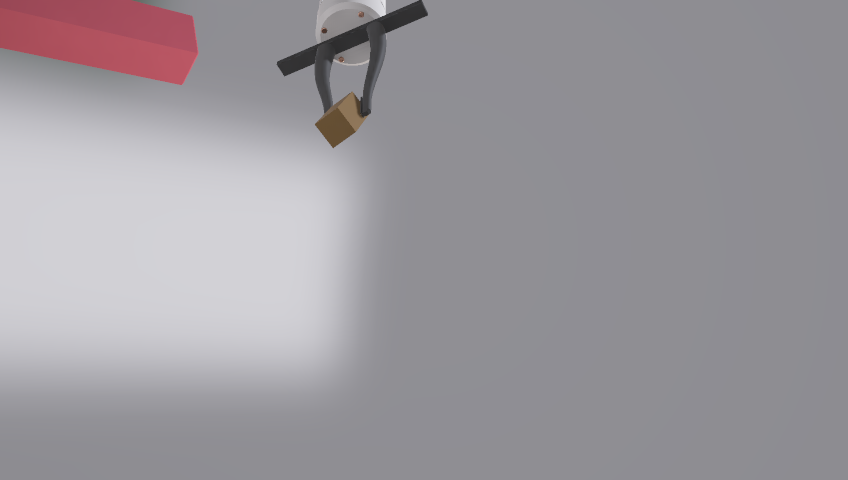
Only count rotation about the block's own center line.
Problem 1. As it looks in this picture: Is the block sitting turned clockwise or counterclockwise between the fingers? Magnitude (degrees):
13.4° counterclockwise

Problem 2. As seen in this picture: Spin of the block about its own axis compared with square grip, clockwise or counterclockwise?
Counterclockwise

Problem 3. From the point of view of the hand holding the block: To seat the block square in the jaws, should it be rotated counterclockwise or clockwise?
Counterclockwise

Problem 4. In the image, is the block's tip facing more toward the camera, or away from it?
Toward
